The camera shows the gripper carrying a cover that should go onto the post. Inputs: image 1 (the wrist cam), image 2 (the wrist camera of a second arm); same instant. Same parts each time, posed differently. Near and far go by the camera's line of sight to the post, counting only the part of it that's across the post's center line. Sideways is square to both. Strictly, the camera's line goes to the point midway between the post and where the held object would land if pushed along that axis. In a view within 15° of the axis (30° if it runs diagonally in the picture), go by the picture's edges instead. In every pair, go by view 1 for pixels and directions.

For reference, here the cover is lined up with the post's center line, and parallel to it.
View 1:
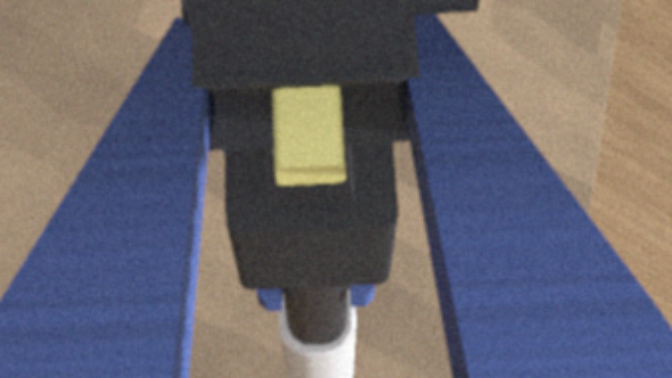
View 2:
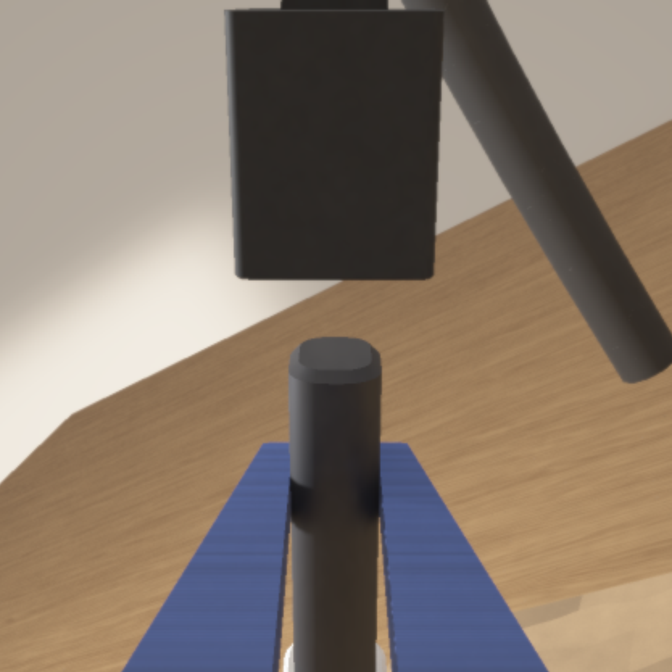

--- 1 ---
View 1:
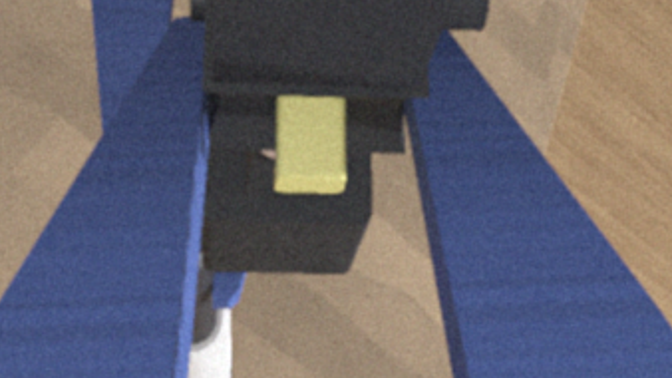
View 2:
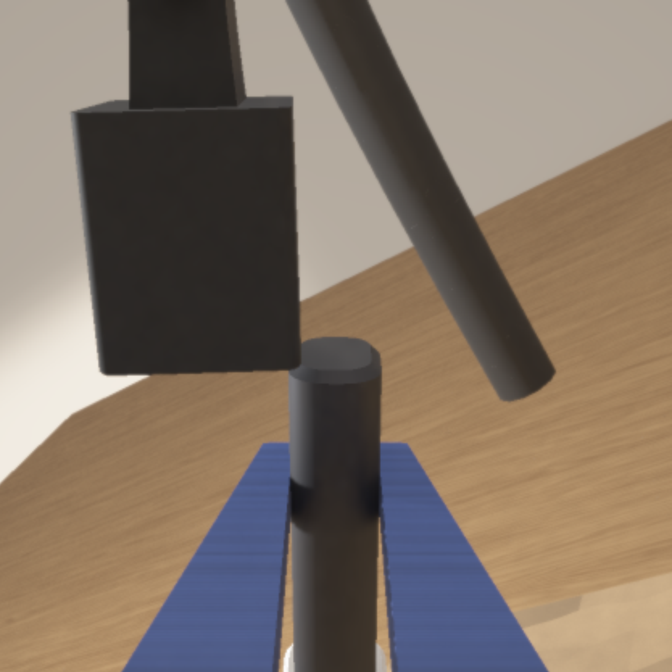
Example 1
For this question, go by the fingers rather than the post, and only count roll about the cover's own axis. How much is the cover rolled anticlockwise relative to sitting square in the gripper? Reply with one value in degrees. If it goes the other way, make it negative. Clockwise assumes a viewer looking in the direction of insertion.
-2.8
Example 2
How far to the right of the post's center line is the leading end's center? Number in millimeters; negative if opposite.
+14
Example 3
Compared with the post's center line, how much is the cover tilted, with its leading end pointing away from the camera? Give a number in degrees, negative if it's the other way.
+2.3
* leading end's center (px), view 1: x=278, y=188

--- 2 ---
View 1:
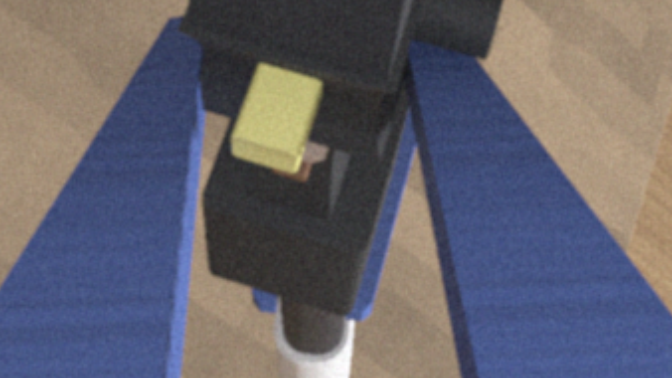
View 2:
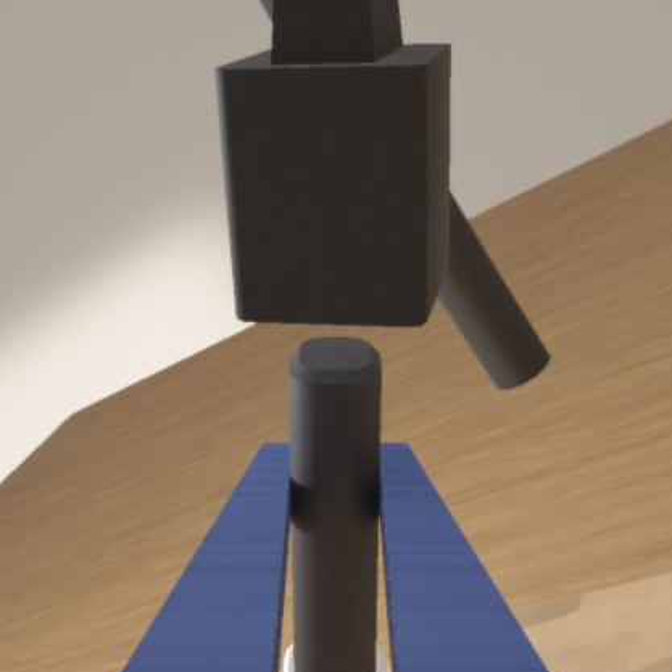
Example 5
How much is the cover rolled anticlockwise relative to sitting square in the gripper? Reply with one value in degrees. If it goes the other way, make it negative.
-19.4
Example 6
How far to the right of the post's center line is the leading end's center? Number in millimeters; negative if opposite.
-2
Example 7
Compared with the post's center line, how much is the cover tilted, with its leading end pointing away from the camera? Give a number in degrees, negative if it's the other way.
-1.7
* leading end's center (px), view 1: x=303, y=215

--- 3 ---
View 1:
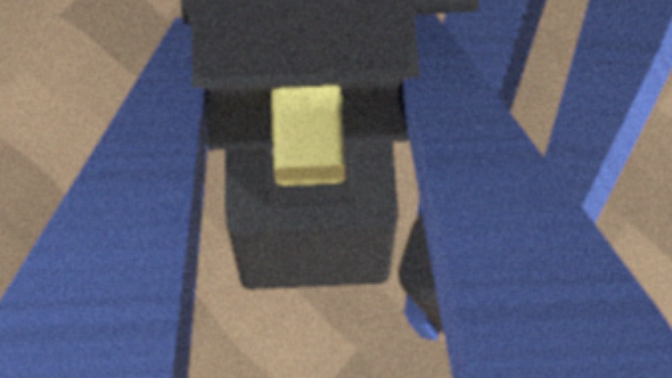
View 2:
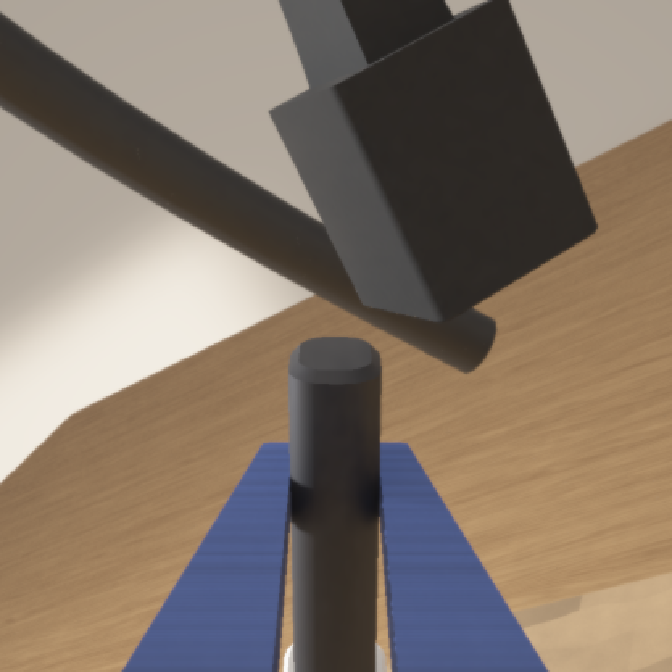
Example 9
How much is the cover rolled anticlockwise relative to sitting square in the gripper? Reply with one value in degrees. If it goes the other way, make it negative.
0.0
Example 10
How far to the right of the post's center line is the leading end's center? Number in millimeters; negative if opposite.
-9
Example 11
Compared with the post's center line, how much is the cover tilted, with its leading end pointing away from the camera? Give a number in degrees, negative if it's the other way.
+22.9
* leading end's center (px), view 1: x=311, y=202

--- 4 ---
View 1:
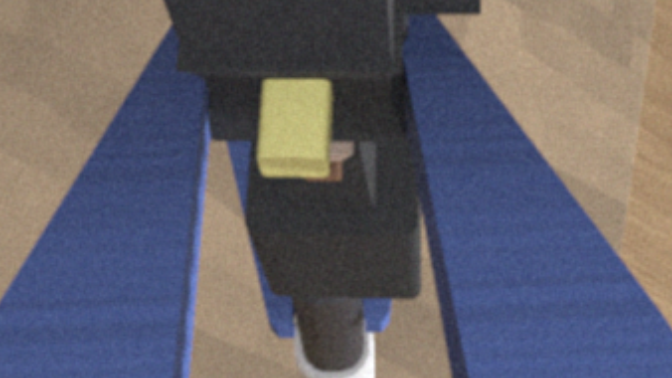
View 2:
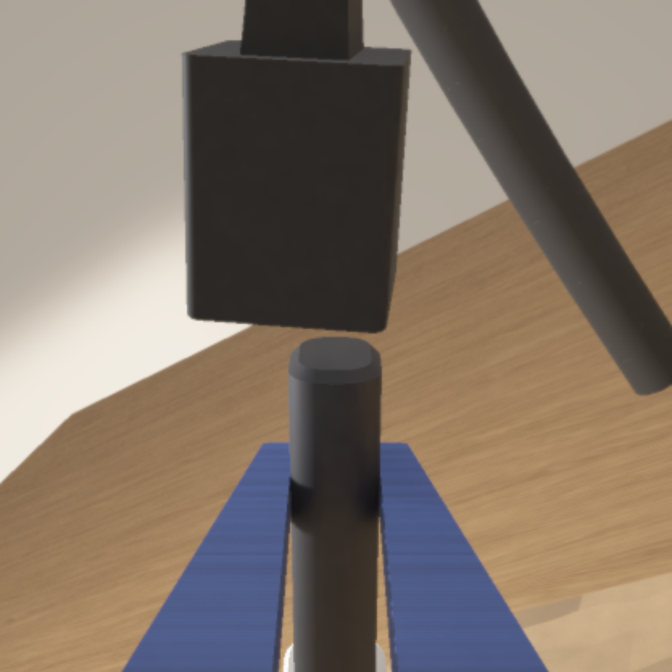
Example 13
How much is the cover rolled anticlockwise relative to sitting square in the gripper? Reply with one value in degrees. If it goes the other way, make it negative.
-5.3
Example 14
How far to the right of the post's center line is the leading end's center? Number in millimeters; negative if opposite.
+4
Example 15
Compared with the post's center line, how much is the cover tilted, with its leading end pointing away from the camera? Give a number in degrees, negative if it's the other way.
-1.3
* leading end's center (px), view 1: x=347, y=212

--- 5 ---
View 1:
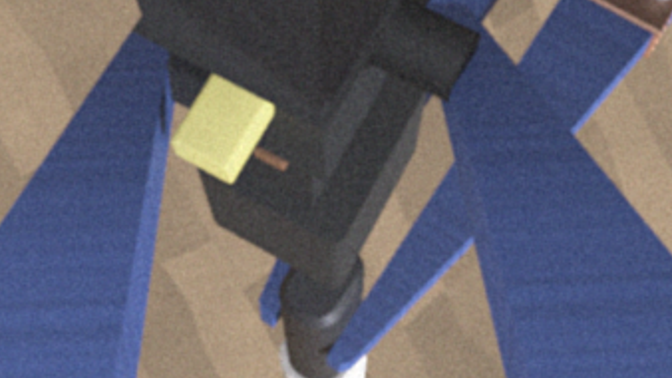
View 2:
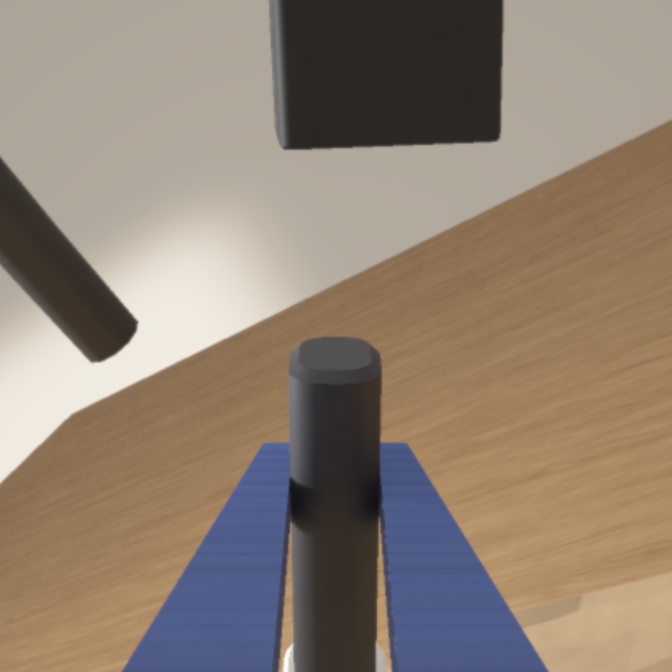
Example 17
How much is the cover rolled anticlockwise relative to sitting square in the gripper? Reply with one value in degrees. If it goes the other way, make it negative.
-31.7
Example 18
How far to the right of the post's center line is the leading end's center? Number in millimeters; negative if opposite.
0
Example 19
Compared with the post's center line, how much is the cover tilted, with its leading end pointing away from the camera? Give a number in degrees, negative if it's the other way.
+3.4
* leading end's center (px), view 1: x=315, y=182
